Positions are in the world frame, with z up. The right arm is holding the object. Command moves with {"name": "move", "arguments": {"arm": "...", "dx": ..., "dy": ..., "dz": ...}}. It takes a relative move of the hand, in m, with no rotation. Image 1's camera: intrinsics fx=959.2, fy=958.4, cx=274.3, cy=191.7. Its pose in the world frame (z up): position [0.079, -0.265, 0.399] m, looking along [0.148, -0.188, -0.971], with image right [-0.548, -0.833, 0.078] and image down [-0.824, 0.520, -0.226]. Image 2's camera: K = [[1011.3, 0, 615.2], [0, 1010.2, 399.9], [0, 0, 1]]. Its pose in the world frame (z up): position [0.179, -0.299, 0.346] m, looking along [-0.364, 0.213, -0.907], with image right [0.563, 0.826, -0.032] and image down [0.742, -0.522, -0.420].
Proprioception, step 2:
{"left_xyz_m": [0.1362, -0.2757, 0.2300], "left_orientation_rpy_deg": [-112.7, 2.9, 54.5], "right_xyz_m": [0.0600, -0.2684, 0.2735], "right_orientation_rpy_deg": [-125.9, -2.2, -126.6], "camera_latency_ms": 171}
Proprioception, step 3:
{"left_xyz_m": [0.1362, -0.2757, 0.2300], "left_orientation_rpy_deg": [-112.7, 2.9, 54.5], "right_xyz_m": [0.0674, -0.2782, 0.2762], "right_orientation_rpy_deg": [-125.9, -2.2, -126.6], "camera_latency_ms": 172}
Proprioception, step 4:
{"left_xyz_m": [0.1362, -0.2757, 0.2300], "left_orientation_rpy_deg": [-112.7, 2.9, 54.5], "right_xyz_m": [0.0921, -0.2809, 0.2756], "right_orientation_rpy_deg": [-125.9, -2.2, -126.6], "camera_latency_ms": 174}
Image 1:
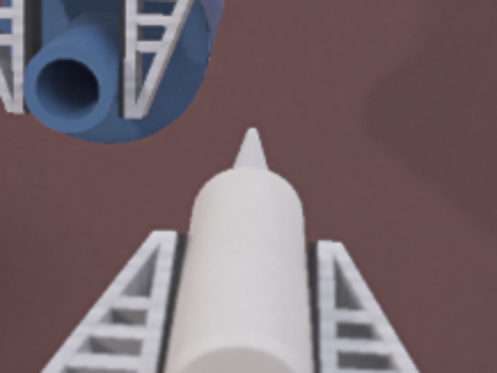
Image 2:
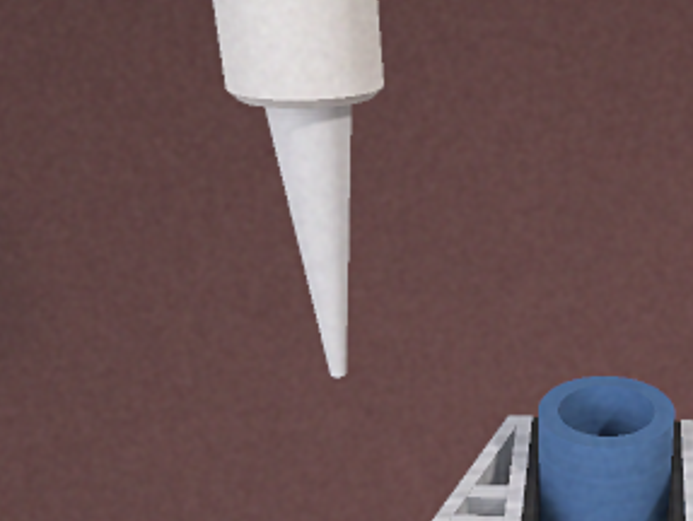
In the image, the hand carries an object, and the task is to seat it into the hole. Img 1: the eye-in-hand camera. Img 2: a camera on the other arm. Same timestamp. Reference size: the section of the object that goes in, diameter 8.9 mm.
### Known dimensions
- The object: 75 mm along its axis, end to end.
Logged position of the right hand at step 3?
[0.0674, -0.2782, 0.2762]
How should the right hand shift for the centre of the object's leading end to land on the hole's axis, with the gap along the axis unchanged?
{"name": "move", "arguments": {"arm": "right", "dx": 0.0227, "dy": 0.0231, "dz": 0.0019}}
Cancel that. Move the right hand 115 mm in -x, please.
{"name": "move", "arguments": {"arm": "right", "dx": -0.1150, "dy": 0.0000, "dz": 0.0000}}
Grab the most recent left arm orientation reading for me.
[-112.7, 2.9, 54.5]
